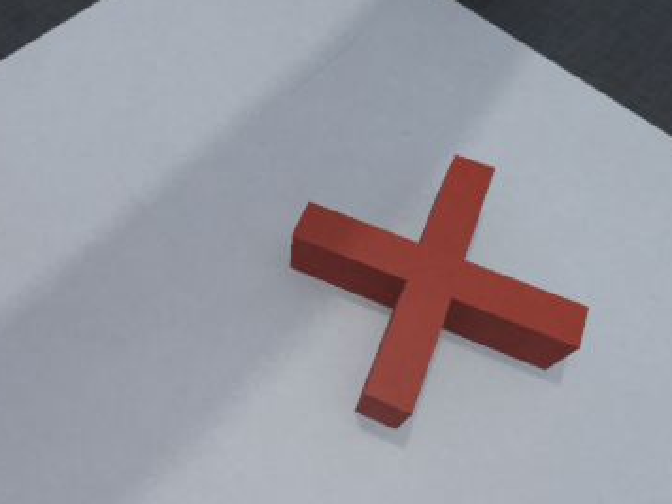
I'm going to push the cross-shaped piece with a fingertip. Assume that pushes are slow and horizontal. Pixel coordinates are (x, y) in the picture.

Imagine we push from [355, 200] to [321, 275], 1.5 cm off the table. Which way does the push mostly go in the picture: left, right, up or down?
down

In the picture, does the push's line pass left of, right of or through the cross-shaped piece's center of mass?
Left of it

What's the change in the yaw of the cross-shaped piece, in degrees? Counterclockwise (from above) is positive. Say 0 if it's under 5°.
25
